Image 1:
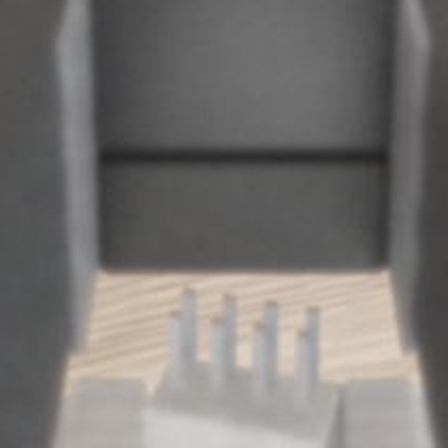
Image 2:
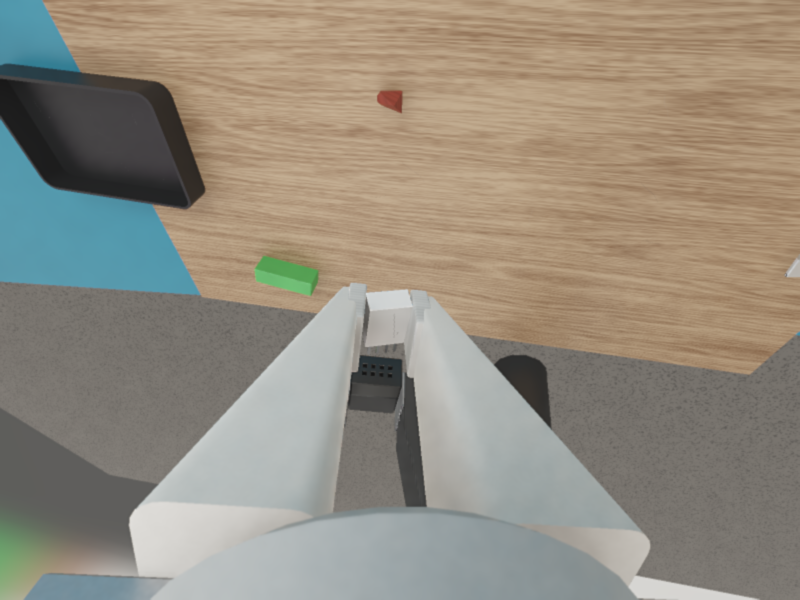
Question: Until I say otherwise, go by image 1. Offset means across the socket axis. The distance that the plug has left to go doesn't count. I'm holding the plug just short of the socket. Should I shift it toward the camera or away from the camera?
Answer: I should shift it toward the camera.
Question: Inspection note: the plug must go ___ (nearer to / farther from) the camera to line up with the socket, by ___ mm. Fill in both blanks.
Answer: Nearer to, 4 mm
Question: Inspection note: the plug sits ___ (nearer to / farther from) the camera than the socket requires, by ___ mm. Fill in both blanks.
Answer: Farther from, 4 mm
